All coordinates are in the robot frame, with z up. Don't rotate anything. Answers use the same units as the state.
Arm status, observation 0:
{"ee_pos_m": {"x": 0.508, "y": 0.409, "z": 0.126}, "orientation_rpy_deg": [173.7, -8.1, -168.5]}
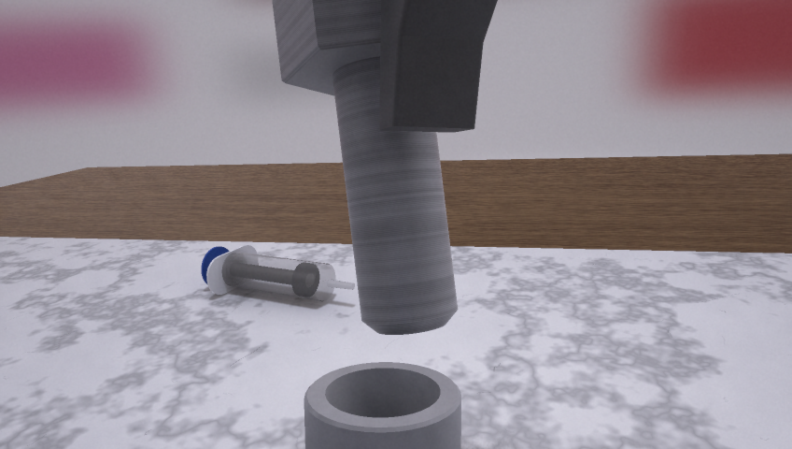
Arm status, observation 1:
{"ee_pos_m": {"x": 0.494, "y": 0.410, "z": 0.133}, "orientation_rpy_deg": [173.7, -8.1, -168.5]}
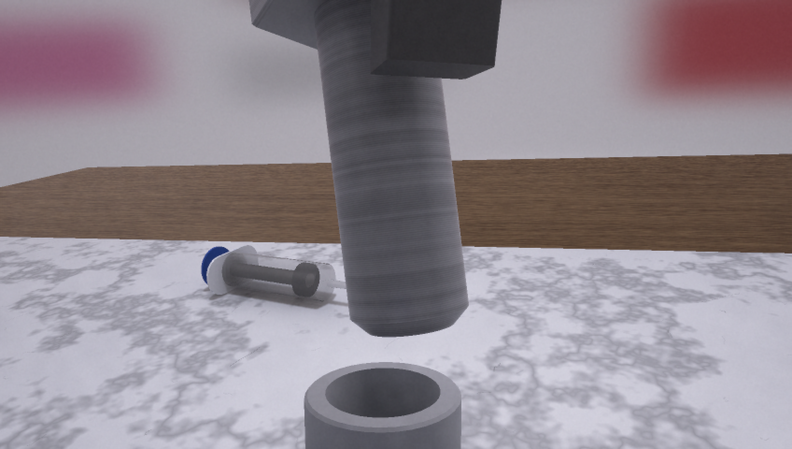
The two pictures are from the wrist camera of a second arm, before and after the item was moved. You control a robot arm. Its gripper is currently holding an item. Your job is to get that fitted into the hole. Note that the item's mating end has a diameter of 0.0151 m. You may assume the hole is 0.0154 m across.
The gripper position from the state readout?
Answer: {"x": 0.494, "y": 0.410, "z": 0.133}
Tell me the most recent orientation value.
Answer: [173.7, -8.1, -168.5]
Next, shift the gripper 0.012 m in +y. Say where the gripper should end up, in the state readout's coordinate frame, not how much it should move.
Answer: {"x": 0.494, "y": 0.422, "z": 0.133}
